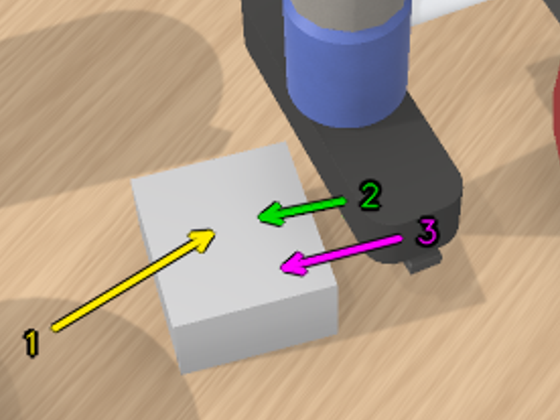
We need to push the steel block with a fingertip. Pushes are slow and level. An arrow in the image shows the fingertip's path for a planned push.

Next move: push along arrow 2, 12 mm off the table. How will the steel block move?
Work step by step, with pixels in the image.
The push goes from [342, 200] to [262, 217].
In the image, it goes mostly left.
The center of mass is at [234, 256]. Projected to the push's height, it's at [235, 266].
The push's line passes above the center of mass.
Pushing left, above the center of mass, turns it counterclockwise.
Answer: It slides, and turns counterclockwise by about 15° (seen from above).
